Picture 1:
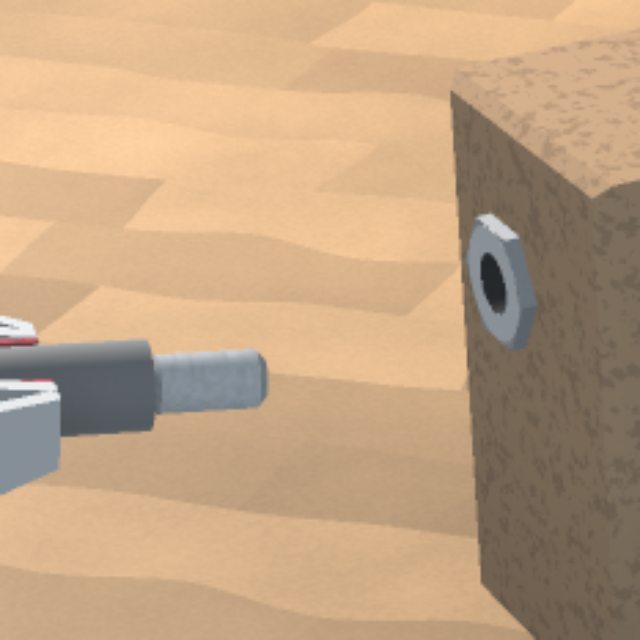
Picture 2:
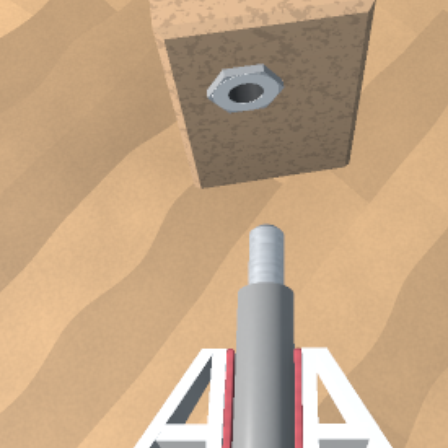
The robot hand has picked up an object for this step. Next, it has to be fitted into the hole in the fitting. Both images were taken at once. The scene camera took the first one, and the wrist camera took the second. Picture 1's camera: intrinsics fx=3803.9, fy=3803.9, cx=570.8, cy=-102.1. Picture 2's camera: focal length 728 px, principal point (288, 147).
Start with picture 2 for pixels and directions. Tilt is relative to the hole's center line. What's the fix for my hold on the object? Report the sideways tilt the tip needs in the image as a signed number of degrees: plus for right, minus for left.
-9.0°
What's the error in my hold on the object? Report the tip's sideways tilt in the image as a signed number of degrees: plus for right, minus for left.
9.0°
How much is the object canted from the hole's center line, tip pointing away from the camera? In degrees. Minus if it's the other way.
6.9
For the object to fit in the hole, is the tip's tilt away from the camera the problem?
Yes
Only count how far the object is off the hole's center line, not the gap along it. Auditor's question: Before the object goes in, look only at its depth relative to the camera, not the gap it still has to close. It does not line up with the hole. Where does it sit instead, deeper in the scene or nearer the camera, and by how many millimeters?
Deeper in the scene, 4.0 mm
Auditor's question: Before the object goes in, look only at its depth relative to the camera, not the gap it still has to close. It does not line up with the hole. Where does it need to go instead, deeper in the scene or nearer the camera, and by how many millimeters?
Nearer the camera, 4.0 mm
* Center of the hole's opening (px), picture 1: (493, 283)
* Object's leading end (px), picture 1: (264, 377)
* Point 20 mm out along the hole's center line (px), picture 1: (299, 330)
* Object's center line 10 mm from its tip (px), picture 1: (158, 384)
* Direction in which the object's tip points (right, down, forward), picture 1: [0.96, -0.03, 0.28]
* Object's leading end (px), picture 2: (266, 229)
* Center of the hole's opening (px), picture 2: (246, 93)
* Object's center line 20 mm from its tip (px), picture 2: (265, 352)
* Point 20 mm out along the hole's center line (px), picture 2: (263, 198)
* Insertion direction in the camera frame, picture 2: [-0.17, -0.87, 0.46]
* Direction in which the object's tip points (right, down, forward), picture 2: [0.00, -0.82, 0.57]
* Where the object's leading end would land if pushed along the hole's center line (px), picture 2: (246, 105)
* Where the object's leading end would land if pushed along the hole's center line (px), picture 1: (495, 321)
